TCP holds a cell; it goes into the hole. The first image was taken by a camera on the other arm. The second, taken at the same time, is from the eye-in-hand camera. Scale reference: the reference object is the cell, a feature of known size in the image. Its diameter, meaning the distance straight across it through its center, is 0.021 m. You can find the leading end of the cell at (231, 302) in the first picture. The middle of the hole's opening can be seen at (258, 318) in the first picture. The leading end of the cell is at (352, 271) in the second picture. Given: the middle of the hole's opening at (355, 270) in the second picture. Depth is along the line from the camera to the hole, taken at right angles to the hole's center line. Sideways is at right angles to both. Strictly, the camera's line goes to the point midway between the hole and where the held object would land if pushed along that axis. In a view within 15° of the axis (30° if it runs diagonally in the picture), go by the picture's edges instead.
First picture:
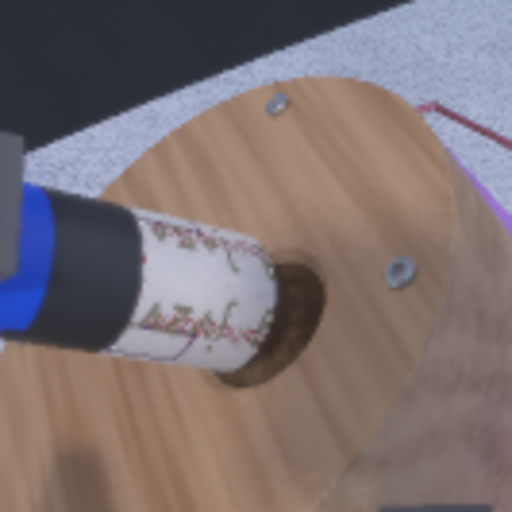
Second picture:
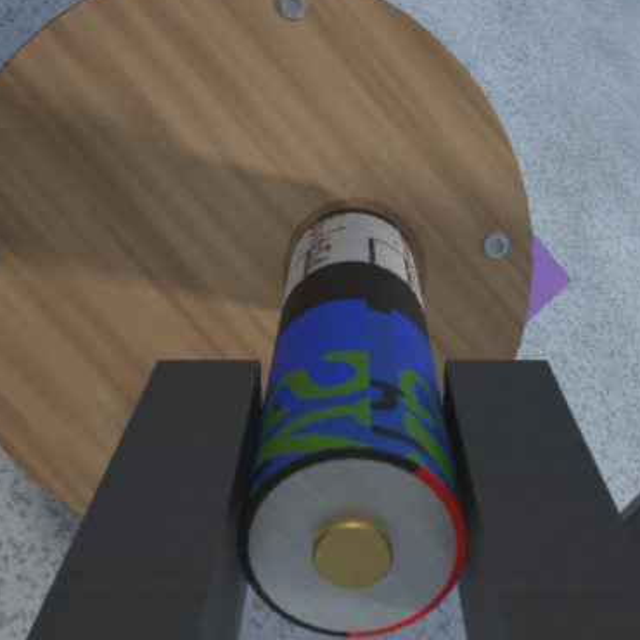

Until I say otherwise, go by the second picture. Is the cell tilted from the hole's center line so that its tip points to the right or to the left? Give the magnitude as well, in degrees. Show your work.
Tip at (352, 271)
50 mm back along its center line: (352, 430)
If it were straight, that would be at (428, 270)
The difference has a component of 68.6 px to the left
At about 8.73 px/mm, that's 68.6 / 8.73 = 7.9 mm
Its tail end leans asin(7.9 / 50) = 9° that way, so its tip points to the right
=> Right, 9 degrees

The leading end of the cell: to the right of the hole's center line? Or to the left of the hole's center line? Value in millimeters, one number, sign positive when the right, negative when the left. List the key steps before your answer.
Tip at (352, 271), hole at (355, 270)
Gap along the axis ≈ 5.0 mm
Pushed straight in, it lands at (347, 271)
Its miss has a component of 7.9 px to the left
Scale that way ≈ 5.64 px/mm
Offset = 7.9 / 5.64 = 1.4 mm
=> -1.4

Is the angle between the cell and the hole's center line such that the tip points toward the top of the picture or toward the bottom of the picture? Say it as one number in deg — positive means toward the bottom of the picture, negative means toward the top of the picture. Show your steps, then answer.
Tip at (352, 271)
50 mm back along its center line: (352, 430)
If it were straight, that would be at (428, 270)
The difference has a component of 162.7 px toward the bottom of the picture
At about 8.97 px/mm, that's 162.7 / 8.97 = 18.1 mm
Its tail end leans asin(18.1 / 50) = 21° that way, so its tip points toward the top of the picture
=> -21
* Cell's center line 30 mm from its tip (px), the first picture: (59, 269)
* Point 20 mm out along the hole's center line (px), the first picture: (175, 246)
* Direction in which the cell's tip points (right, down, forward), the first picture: [0.82, 0.12, 0.56]
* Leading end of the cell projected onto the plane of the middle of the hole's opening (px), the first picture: (251, 319)

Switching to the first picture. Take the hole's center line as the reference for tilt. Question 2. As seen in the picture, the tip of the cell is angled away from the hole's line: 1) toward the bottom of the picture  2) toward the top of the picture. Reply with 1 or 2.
2
